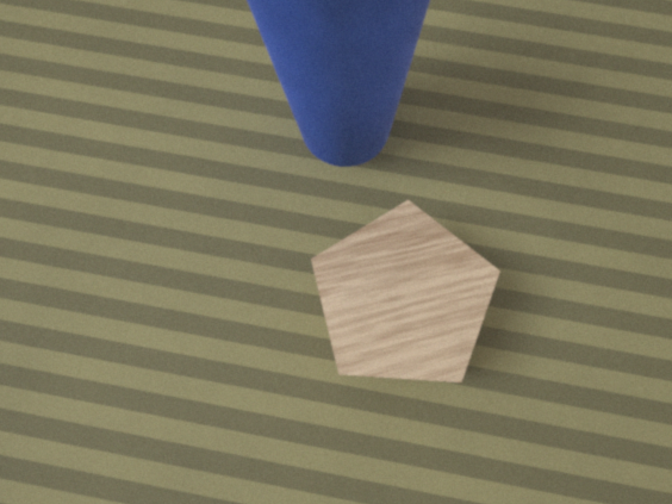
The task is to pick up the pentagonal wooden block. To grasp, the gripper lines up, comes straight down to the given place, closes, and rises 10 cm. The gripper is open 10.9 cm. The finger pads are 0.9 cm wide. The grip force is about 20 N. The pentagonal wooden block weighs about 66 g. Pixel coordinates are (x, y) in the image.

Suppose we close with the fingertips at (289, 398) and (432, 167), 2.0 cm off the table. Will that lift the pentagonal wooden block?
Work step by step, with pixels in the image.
Way in: clear.
The fingers overlap it by 1.5 cm from their tips.
Width at the pads: 5.3 cm
Once gripped, the pads press on it about 20° from head-on.
Weight: about 66 g
Center of mass: (399, 302), 1.7 cm horizontally from the middle of where it's gripped
The pads can hold that.
Answer: Yes.
